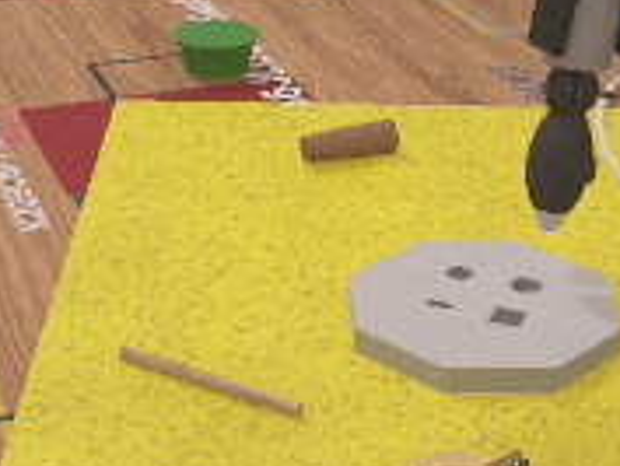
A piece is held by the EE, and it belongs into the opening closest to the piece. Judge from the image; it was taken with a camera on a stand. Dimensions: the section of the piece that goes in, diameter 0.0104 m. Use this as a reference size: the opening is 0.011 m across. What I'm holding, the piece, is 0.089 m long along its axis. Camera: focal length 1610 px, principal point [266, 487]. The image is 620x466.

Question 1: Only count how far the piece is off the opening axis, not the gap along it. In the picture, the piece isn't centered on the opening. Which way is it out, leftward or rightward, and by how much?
Rightward, 5.2 mm
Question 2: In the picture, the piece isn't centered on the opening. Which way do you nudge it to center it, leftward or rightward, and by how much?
Leftward, 5.2 mm
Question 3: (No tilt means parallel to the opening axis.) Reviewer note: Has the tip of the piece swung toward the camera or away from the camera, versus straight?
The tip has swung 10.0° toward the camera.
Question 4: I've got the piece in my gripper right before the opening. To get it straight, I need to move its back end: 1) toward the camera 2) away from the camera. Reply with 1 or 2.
1
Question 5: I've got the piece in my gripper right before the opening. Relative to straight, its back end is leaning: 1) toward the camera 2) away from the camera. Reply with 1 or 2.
2
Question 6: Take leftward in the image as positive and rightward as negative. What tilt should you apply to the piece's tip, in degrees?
-3.1°
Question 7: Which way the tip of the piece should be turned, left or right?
It should be turned to the right.
